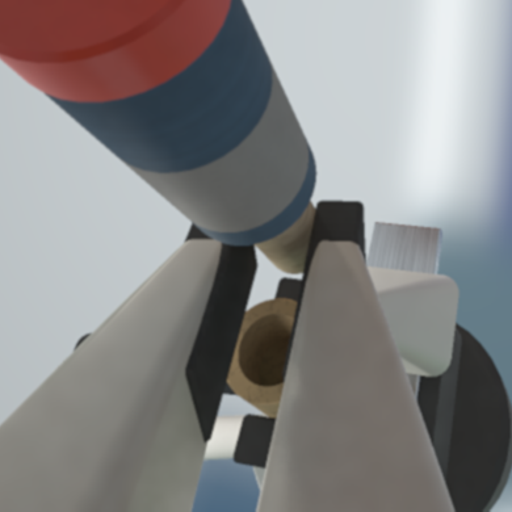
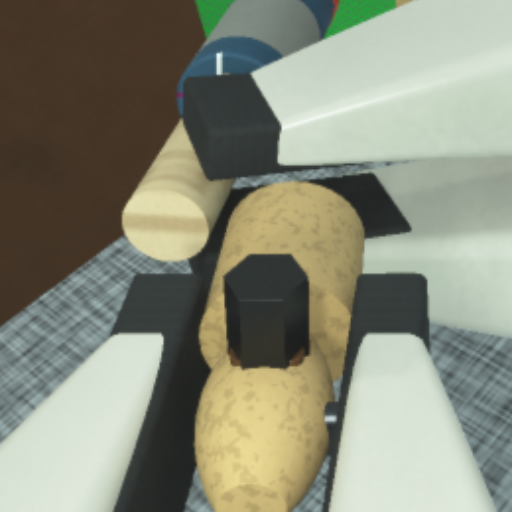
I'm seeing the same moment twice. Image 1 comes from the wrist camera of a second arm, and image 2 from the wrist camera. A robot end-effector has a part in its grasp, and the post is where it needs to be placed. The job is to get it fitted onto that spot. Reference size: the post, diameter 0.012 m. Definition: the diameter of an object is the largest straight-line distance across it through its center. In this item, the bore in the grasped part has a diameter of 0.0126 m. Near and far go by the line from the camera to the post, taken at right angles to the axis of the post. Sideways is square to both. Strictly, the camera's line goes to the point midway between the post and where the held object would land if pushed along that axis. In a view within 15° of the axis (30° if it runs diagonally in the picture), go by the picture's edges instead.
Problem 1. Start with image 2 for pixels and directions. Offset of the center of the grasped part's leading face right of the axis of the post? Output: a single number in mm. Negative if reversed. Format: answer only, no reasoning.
17

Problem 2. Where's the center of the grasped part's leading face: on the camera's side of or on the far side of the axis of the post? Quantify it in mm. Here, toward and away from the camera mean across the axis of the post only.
camera's side, 9 mm

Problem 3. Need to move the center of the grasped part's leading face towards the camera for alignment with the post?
no
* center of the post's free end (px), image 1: (298, 242)
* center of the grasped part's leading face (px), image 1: (272, 349)
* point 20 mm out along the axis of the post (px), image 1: (315, 266)
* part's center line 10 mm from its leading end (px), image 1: (283, 360)
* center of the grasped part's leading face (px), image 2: (296, 237)
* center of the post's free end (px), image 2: (165, 226)
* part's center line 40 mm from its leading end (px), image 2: (255, 481)
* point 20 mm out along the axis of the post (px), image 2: (112, 322)
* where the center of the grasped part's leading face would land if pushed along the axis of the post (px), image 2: (300, 224)
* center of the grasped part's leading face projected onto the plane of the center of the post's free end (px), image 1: (268, 346)
